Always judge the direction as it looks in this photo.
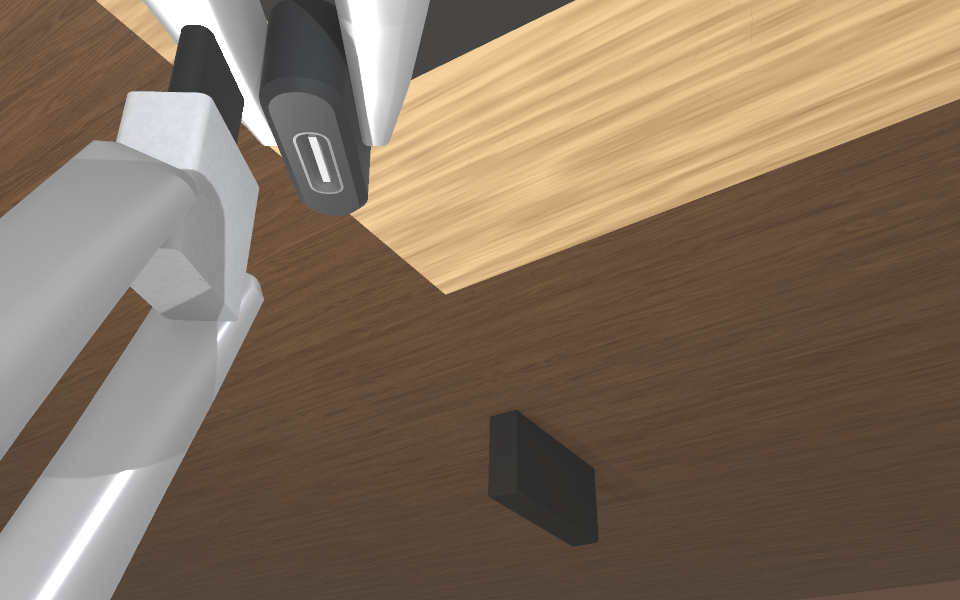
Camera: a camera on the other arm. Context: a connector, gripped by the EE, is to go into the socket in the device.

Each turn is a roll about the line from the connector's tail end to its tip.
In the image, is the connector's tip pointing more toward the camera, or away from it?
away
